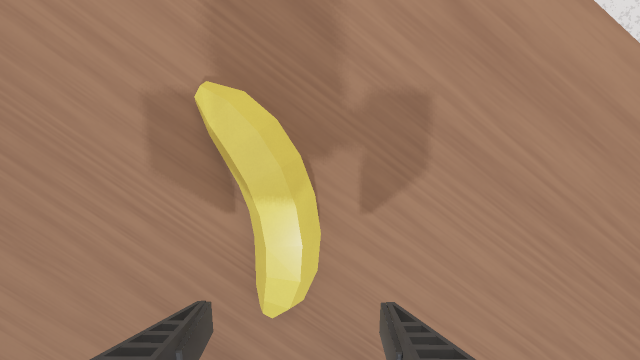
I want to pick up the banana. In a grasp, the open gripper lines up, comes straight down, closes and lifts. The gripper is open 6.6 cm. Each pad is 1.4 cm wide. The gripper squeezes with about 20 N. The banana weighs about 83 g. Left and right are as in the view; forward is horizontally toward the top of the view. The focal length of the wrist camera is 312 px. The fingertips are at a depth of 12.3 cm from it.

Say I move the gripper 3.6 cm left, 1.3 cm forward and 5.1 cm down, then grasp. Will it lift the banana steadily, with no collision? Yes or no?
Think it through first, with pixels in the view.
Open fingertips: (178, 236) and (298, 236)
Their height above the table: 1.2 cm
Way in: a finger hits the banana at (298, 238).
Answer: No

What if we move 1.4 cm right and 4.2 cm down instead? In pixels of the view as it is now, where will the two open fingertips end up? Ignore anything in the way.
(266, 266) and (391, 266)

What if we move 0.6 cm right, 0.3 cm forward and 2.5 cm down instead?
(243, 276) and (382, 277)

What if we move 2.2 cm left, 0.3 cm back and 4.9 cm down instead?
(204, 264) and (323, 265)
